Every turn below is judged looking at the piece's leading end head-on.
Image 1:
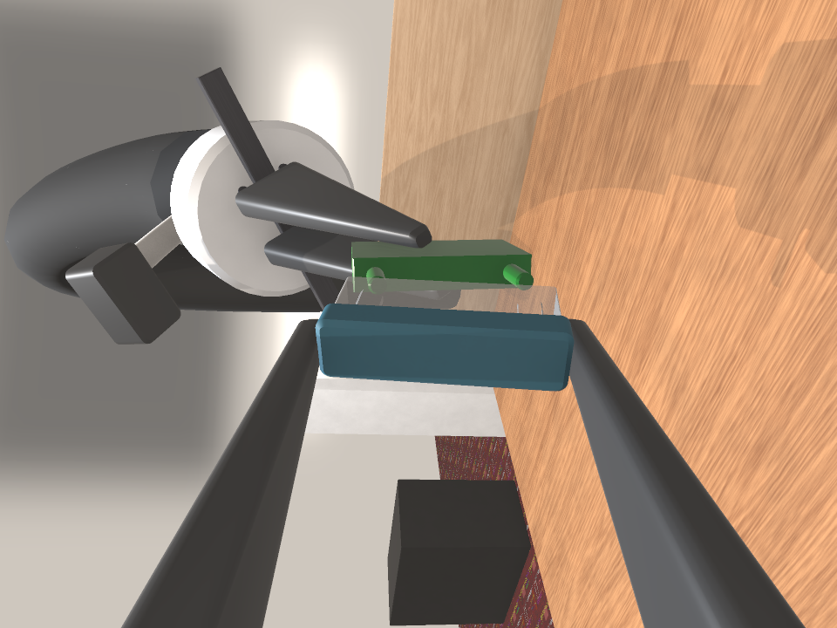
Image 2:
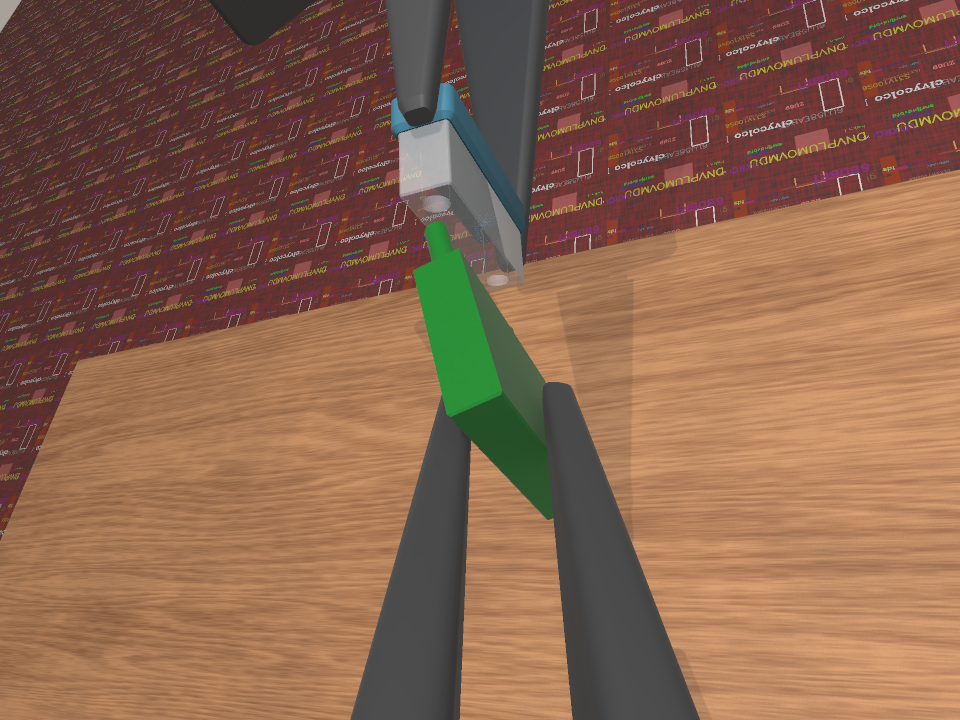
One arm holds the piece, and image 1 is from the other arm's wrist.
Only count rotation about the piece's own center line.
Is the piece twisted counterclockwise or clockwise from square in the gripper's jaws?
Clockwise
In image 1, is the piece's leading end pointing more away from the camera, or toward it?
Toward
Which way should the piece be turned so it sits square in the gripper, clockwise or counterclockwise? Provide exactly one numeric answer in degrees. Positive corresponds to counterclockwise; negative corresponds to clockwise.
23
